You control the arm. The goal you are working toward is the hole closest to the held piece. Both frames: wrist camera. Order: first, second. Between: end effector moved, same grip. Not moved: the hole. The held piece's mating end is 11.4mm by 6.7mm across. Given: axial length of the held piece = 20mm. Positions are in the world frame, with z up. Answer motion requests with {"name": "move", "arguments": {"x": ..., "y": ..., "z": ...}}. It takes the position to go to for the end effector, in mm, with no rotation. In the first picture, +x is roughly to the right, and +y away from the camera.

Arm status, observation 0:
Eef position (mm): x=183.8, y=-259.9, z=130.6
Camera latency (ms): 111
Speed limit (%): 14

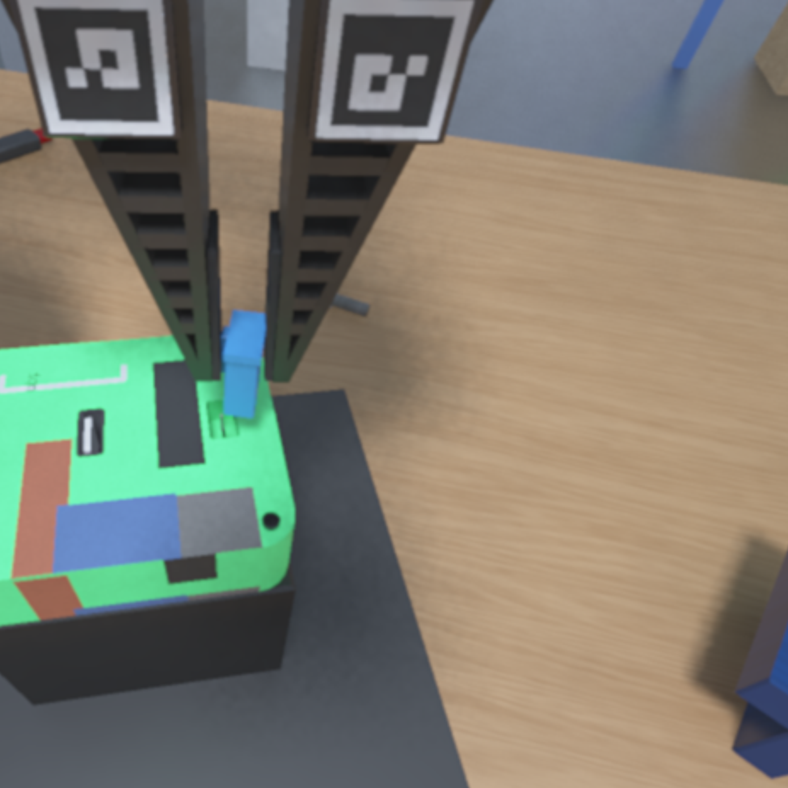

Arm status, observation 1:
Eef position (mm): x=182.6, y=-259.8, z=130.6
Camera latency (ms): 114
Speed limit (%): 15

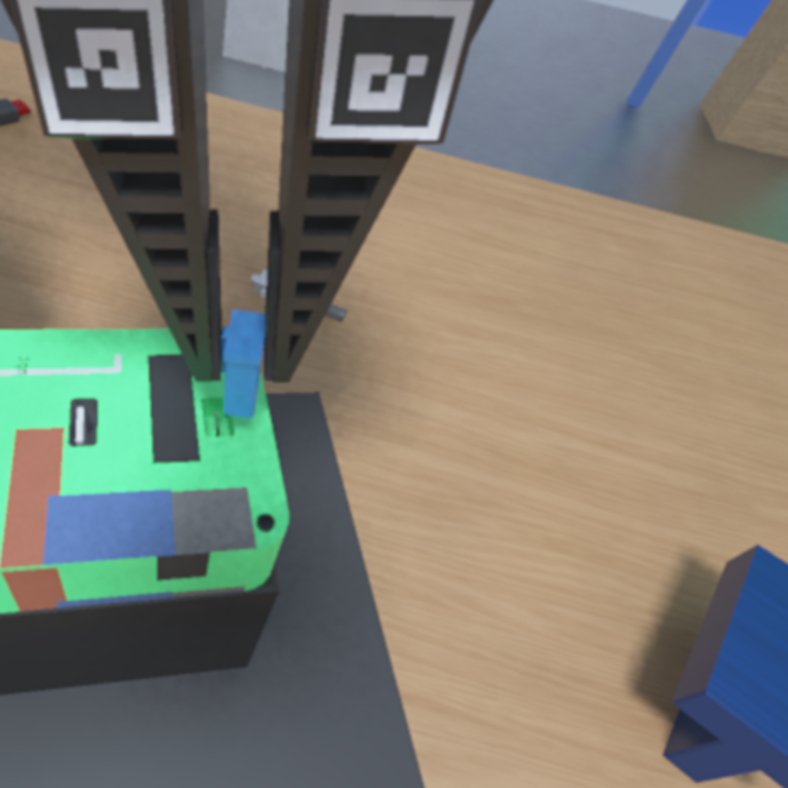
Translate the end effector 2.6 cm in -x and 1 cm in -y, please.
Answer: {"name": "move", "arguments": {"x": 156.6, "y": -269.8, "z": 130.6}}

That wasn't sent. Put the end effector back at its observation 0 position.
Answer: {"name": "move", "arguments": {"x": 183.8, "y": -259.9, "z": 130.6}}

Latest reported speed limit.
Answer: 15%
